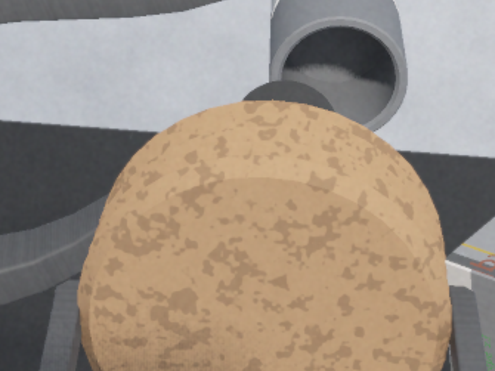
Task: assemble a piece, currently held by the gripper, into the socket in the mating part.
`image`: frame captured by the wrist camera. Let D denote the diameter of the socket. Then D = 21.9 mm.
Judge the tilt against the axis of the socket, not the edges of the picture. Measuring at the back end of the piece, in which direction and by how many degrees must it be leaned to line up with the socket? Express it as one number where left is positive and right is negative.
-2°

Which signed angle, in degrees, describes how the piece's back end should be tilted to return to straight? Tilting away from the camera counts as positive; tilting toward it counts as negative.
+6°

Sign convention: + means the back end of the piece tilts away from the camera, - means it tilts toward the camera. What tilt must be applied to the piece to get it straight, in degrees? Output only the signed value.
+6

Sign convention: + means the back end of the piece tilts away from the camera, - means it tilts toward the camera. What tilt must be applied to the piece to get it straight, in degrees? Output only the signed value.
+6

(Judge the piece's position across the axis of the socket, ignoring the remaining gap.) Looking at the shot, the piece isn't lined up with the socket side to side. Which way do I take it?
Right

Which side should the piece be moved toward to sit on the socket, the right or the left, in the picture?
right
